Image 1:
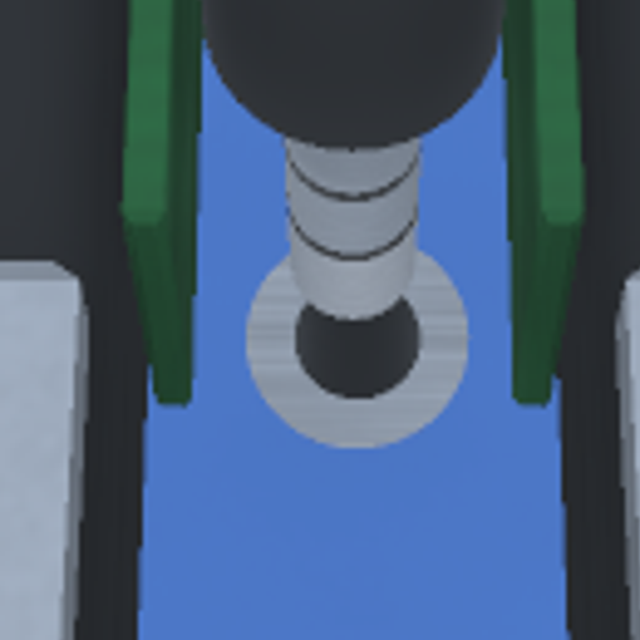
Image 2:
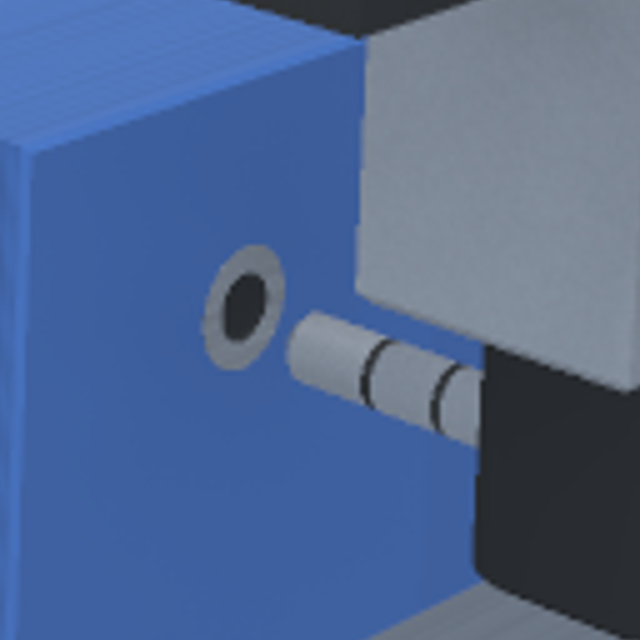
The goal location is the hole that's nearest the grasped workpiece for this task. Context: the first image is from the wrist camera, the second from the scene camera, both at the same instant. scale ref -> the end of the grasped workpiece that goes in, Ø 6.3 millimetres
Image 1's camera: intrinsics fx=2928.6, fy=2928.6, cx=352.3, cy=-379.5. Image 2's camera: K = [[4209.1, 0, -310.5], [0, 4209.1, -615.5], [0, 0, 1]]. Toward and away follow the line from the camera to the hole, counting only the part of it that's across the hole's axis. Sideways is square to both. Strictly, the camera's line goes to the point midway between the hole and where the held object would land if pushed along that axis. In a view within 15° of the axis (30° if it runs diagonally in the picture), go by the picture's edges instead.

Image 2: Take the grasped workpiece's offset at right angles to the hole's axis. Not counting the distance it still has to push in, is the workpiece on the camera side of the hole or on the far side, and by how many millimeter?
On the far side, 0.9 mm.

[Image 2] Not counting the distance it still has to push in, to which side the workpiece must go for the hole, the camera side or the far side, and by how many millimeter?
To the camera side, 0.9 mm.

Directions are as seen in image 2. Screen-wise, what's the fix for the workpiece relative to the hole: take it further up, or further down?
Take it further up on the screen.
